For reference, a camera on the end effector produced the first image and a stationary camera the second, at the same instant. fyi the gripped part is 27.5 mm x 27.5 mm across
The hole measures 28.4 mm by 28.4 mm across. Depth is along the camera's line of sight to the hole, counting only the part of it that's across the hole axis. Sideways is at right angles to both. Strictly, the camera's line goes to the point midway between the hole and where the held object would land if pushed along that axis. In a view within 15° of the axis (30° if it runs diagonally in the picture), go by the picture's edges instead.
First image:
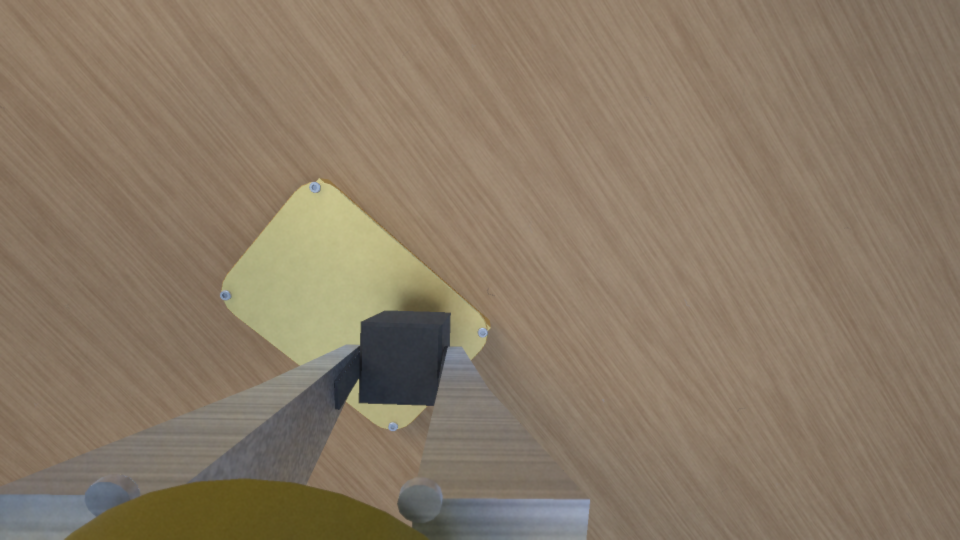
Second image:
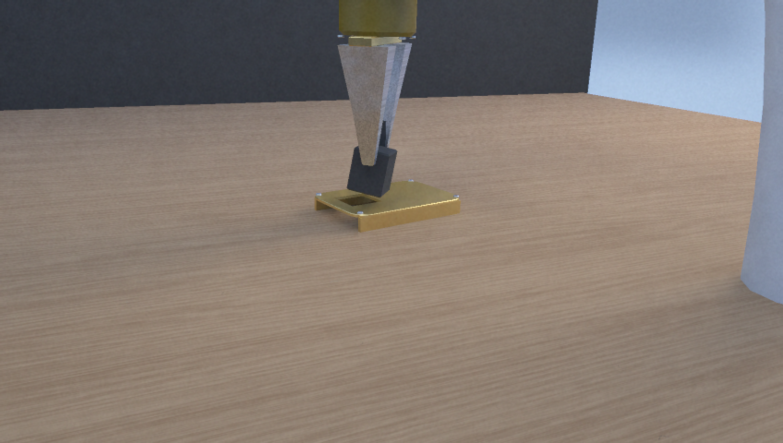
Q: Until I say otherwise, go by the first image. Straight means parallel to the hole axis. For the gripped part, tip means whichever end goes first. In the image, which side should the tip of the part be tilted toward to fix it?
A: Left

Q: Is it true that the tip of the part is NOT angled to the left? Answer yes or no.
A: yes

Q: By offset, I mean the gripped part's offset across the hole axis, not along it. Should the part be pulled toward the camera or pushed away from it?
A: pushed

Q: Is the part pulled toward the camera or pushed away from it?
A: pulled

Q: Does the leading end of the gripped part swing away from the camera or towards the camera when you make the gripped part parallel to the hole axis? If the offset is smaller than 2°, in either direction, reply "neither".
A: towards
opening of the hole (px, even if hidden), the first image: [398, 357]
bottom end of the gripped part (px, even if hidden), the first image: [417, 343]
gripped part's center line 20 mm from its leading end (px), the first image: [408, 354]
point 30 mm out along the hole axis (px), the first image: [383, 390]
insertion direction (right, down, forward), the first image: [-0.02, -0.18, 0.98]
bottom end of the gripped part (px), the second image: [368, 190]
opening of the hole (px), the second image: [357, 199]
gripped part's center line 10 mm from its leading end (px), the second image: [370, 178]
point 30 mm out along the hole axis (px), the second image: [358, 162]
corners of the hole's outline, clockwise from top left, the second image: [333, 197], [362, 193], [382, 201], [352, 206]
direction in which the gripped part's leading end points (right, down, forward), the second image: [-0.20, 0.94, 0.29]
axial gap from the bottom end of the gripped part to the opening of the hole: 11 mm
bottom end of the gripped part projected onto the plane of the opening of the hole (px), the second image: [367, 204]
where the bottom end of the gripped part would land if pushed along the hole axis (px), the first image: [420, 334]
